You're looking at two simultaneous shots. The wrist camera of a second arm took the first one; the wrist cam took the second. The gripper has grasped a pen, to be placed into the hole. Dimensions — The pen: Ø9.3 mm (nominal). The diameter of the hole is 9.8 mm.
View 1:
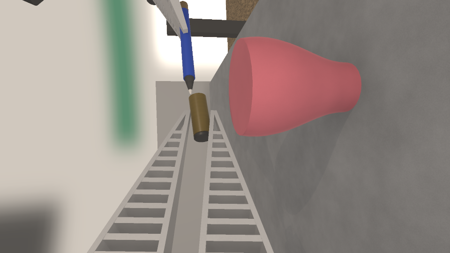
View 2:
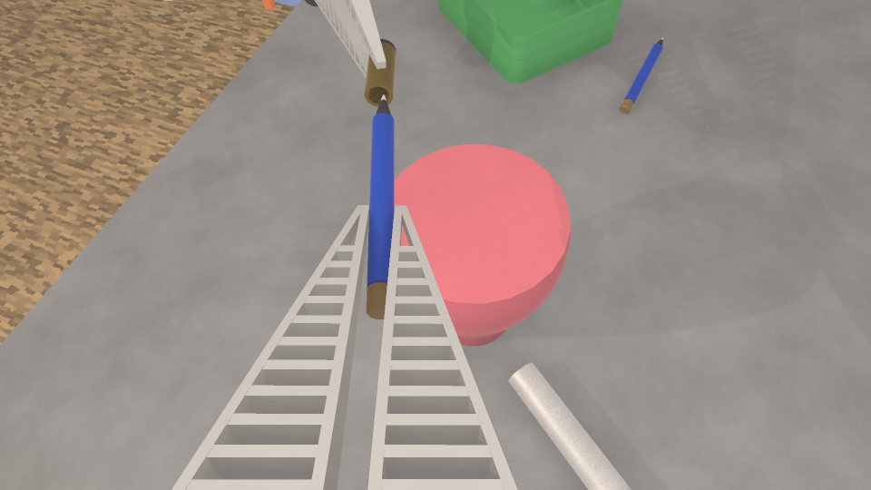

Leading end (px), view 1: (190, 94)
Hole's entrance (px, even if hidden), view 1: (197, 97)
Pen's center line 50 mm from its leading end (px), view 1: (186, 46)
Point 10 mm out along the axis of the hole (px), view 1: (195, 86)
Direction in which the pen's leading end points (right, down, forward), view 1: [0.13, 0.88, -0.46]
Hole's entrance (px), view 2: (378, 95)
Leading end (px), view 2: (383, 95)
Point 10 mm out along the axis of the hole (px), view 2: (377, 110)
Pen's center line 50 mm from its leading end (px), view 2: (382, 185)
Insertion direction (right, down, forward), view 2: [0.00, -0.83, 0.56]
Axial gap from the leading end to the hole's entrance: 5 mm
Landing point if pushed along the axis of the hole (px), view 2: (384, 87)
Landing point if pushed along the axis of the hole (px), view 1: (191, 100)

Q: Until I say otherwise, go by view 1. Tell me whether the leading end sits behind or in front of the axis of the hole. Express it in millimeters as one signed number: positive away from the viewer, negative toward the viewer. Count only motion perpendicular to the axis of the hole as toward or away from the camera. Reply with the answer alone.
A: 3

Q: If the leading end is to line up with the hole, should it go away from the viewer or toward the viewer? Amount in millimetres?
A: Toward, 3 mm

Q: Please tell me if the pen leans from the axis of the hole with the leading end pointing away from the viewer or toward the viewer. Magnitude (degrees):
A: Toward, 2 degrees

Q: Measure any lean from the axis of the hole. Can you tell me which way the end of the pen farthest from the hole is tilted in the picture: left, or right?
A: Right
